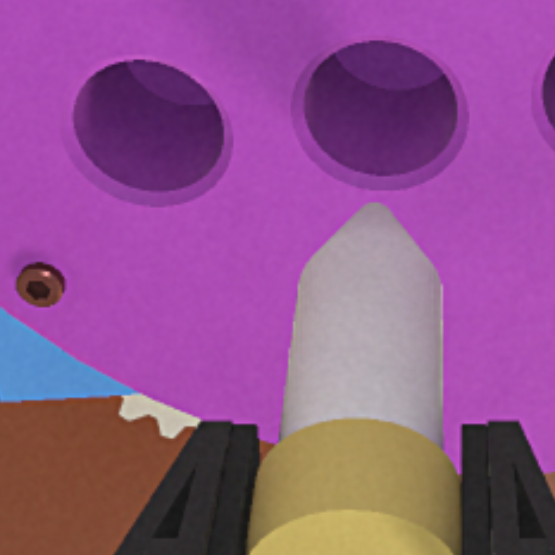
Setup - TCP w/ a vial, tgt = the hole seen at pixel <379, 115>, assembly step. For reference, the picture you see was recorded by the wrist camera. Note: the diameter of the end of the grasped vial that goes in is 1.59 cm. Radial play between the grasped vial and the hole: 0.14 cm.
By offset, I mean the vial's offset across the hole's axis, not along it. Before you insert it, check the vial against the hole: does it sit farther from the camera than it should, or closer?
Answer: Farther
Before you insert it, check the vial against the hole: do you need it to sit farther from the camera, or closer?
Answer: Closer
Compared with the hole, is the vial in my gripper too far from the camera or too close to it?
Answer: It's too far from the camera.
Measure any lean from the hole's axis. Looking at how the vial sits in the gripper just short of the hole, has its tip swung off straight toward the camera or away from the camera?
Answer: Its tip has swung 2° toward the camera.
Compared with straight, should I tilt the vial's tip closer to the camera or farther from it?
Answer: Farther from the camera.
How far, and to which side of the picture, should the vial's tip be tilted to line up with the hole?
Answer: 4° to the right
